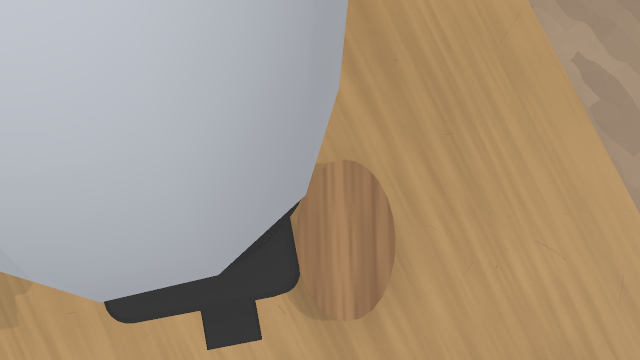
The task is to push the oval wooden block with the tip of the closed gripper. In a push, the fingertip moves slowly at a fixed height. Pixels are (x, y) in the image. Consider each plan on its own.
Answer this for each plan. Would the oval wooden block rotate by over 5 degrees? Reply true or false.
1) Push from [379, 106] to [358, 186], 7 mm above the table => false
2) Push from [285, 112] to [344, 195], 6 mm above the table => true
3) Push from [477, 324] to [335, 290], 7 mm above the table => true
